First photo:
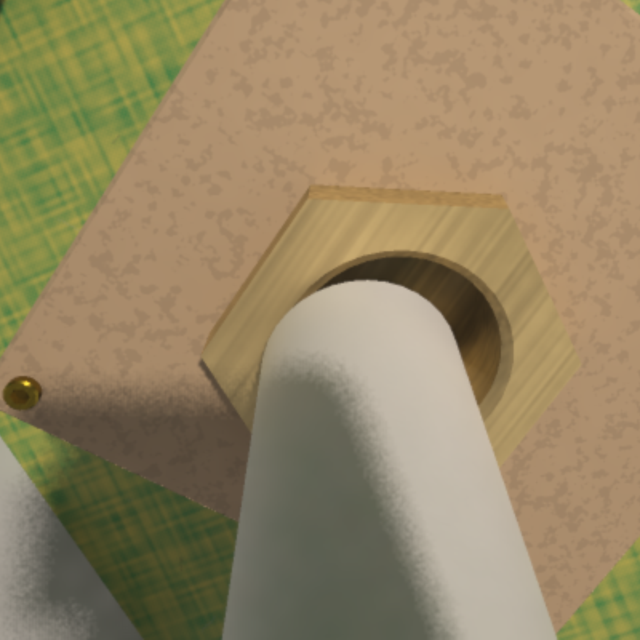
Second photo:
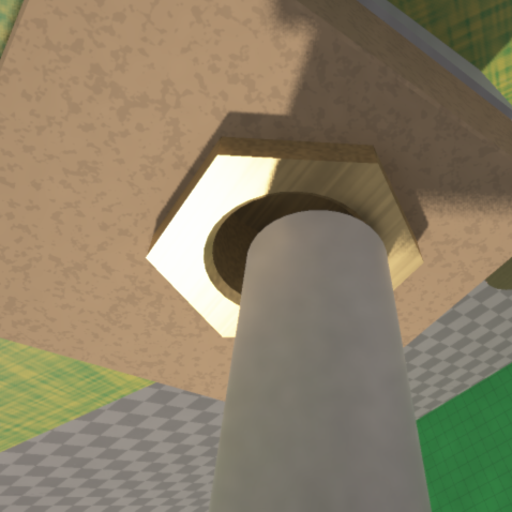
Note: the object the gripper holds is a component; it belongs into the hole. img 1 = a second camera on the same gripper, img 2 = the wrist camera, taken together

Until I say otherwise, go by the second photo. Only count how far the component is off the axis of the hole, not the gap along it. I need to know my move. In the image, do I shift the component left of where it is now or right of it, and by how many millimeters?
Left of it, 5 mm
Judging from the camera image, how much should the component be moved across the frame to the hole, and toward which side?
5 mm toward the left
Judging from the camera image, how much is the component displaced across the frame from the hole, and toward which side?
5 mm toward the right
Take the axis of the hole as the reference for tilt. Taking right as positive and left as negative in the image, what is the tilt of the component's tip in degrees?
2.9°
